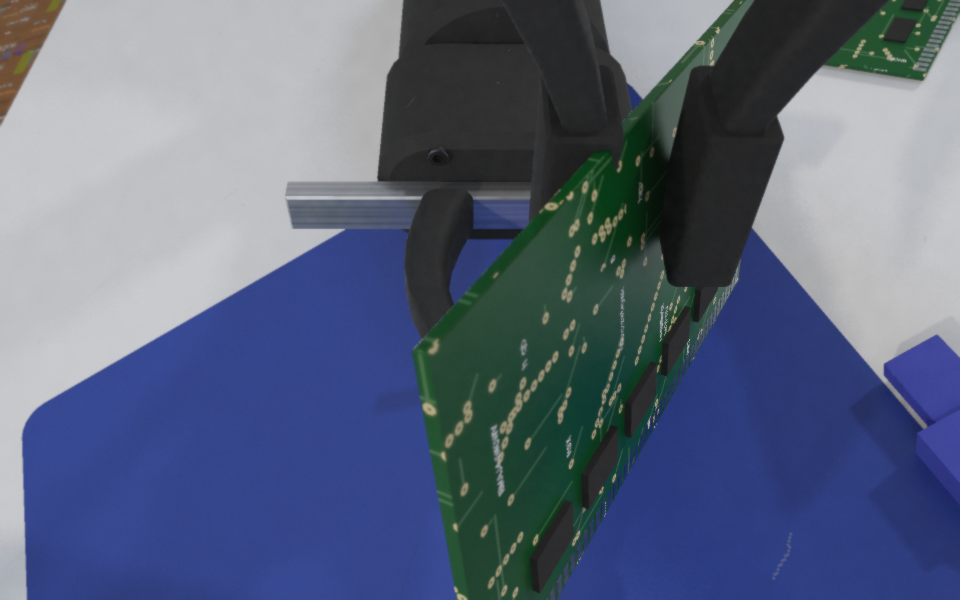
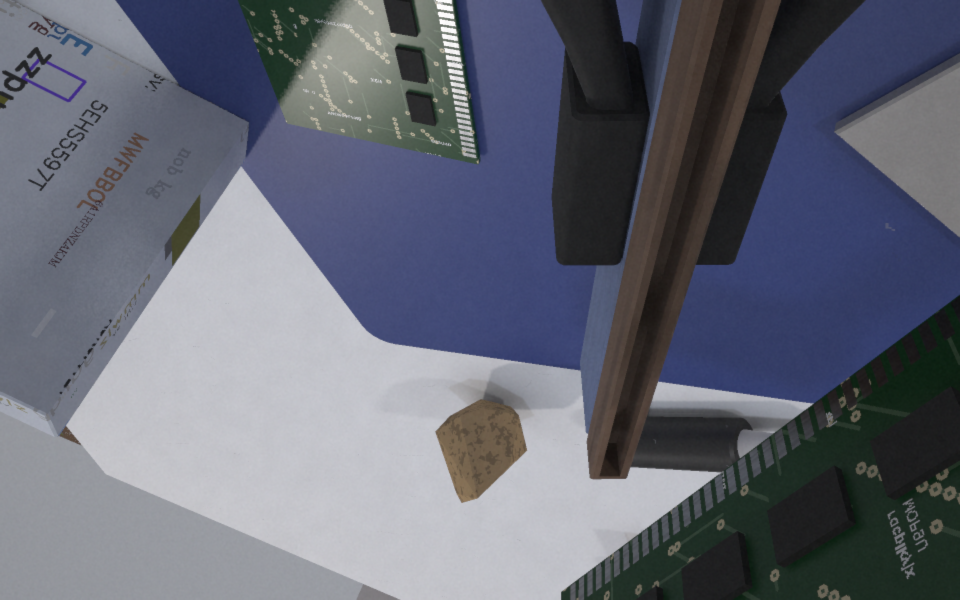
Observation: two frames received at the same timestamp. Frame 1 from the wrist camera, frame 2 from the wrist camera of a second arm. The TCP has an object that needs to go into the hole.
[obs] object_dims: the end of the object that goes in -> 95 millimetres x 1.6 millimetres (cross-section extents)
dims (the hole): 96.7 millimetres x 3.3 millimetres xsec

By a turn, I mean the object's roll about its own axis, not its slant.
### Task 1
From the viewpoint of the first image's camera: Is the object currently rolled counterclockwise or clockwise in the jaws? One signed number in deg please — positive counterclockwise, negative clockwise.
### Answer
-31
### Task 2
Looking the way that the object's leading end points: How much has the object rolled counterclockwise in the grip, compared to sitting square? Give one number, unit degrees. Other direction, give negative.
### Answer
-31
